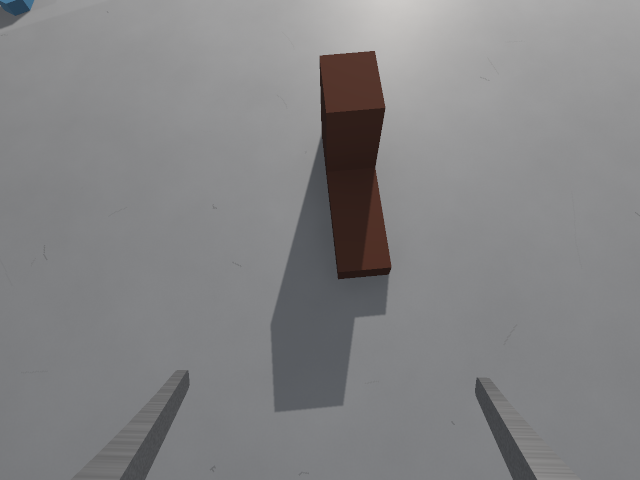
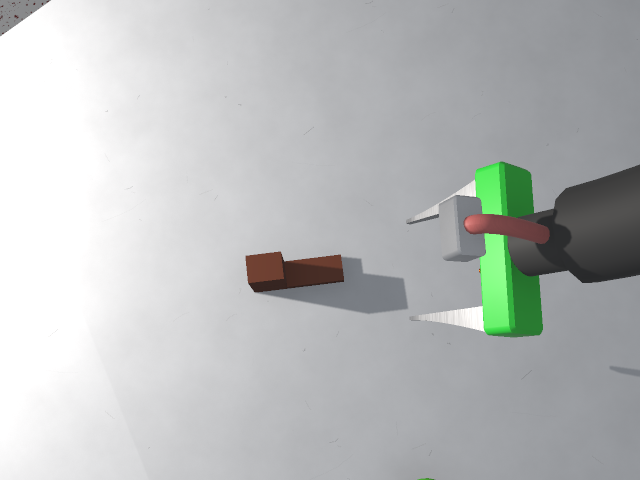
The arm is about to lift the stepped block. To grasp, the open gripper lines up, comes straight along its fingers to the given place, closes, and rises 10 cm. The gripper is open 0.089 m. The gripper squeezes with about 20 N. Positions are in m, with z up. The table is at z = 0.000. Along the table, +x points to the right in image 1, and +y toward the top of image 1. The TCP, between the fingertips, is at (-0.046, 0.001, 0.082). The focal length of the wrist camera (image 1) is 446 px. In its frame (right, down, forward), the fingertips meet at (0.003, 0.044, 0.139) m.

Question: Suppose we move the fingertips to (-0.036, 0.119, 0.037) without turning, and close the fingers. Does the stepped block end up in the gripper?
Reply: No.

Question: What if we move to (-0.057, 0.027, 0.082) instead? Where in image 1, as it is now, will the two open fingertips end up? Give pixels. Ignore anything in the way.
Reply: (165, 297) and (431, 303)

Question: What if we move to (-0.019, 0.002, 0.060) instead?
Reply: (282, 381) and (533, 387)
